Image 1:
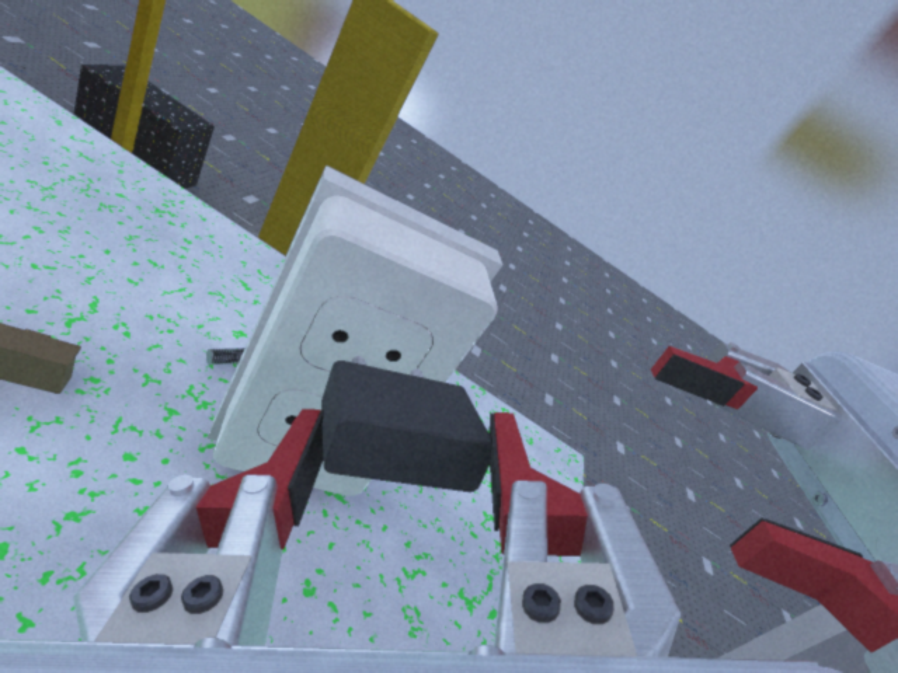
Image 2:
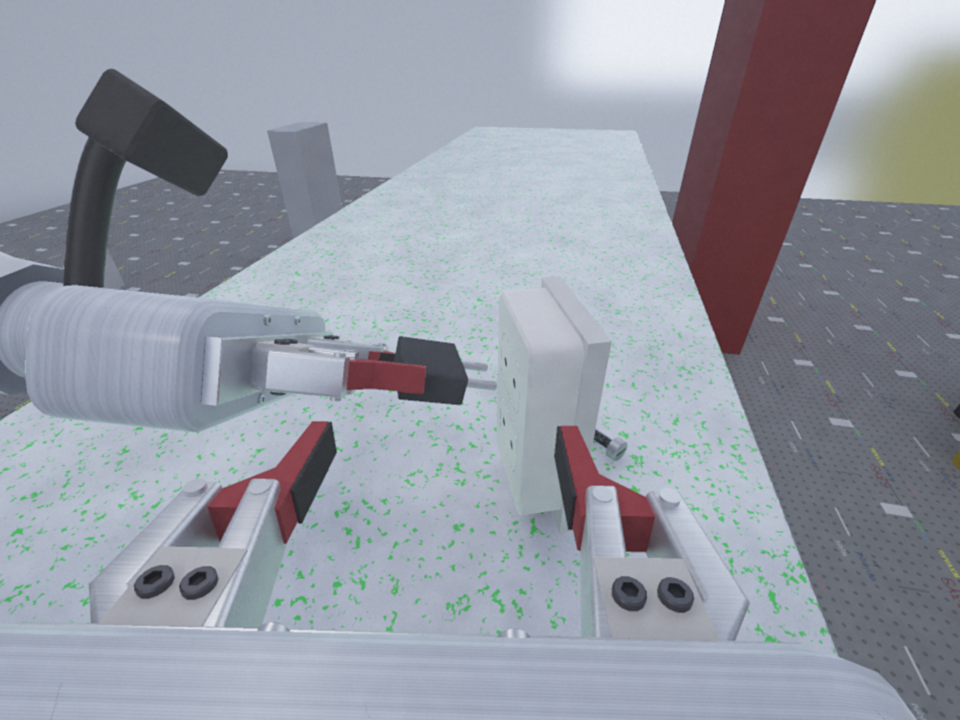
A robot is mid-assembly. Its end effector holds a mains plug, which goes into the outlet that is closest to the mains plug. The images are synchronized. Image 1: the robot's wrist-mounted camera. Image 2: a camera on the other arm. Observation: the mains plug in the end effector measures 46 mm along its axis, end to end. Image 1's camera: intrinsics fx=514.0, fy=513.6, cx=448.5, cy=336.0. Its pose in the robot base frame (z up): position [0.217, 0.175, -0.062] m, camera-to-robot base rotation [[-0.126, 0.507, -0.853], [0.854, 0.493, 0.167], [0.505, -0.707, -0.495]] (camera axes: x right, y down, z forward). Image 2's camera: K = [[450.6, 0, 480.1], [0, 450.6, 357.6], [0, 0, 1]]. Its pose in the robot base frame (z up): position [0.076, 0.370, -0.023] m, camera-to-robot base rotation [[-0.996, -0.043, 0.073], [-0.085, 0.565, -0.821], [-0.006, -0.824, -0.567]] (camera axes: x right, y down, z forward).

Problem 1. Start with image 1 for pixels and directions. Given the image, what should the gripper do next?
Tilt the mains plug's back end 7° left and 14° away from the camera, pivoting on its leading end. Roll it 7° clockwise, as seen from its back end. Shift the mains plug 6.4 mm left. Then push it straight in.
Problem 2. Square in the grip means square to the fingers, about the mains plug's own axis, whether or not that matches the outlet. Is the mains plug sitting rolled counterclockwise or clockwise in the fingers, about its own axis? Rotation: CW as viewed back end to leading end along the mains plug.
clockwise
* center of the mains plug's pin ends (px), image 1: (387, 368)
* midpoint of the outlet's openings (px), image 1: (367, 346)
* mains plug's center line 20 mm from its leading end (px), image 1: (397, 401)
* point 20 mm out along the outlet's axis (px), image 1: (366, 388)
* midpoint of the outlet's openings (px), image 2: (509, 372)
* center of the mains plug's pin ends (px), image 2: (491, 376)
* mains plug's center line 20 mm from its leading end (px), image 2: (452, 372)
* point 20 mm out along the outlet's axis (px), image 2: (471, 376)
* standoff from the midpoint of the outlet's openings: 11.1 mm
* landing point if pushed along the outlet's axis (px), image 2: (512, 374)
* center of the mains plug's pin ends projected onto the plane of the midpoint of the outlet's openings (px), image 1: (387, 345)
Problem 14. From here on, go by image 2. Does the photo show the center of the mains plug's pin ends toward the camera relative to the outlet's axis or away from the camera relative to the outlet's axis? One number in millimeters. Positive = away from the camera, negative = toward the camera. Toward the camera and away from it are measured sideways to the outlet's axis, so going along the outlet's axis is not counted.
-6.3
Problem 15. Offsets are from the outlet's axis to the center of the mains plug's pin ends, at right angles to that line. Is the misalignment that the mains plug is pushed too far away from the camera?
No
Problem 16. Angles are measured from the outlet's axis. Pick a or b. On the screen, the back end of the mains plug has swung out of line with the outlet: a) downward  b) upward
b
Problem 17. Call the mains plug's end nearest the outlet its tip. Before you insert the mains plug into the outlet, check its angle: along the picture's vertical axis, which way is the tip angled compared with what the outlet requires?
Down
